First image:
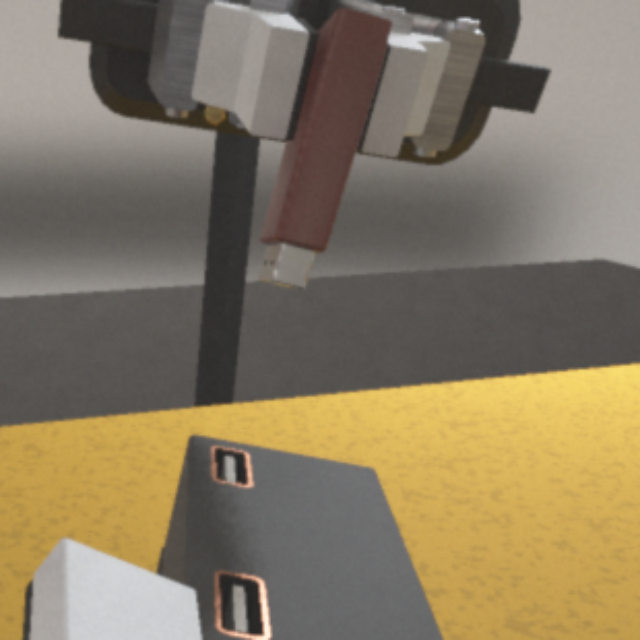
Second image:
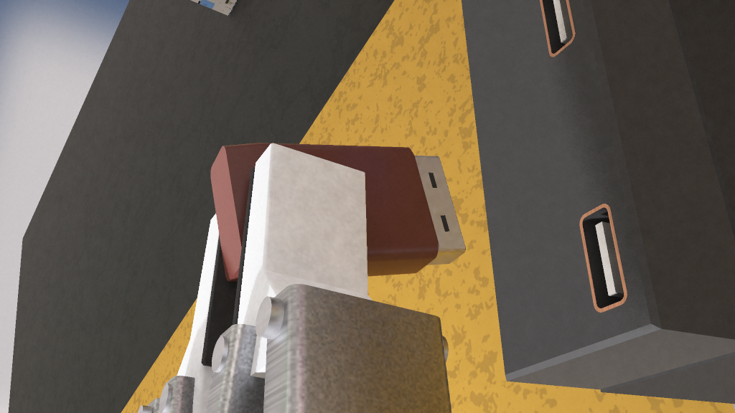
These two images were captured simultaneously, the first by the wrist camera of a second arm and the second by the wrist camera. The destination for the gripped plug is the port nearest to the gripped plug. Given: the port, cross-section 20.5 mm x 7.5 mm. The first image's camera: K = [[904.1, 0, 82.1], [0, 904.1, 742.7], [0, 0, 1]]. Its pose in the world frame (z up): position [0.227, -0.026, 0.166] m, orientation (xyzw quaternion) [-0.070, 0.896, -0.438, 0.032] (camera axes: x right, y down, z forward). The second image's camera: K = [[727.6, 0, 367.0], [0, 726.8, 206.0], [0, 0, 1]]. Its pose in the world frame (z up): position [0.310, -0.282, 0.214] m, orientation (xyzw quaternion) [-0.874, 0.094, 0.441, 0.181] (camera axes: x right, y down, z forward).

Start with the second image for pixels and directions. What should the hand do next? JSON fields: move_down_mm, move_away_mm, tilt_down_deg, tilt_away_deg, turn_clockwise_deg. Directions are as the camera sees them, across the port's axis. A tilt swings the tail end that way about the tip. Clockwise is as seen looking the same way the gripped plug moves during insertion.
{"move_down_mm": 3.1, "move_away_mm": -1.6, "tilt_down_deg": -11, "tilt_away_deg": 3, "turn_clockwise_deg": 2}
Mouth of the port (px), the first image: [231, 466]
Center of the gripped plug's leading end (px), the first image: [280, 284]
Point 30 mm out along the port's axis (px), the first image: [267, 328]
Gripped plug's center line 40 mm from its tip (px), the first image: [350, 40]
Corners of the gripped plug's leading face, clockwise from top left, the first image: [257, 279], [271, 281], [305, 289], [287, 287]
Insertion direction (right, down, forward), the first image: [-0.15, 0.77, 0.62]
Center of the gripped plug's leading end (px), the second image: [444, 209]
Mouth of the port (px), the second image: [602, 257]
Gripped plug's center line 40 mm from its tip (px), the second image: [236, 212]
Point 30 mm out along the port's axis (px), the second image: [485, 234]
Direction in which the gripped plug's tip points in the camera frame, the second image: [0.88, -0.01, 0.47]
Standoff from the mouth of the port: 39 mm
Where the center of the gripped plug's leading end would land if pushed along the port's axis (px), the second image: [599, 241]
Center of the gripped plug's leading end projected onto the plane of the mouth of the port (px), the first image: [231, 471]
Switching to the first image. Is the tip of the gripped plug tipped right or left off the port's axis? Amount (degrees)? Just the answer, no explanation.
Left, 1°
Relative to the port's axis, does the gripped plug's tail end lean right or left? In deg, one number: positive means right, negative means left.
1
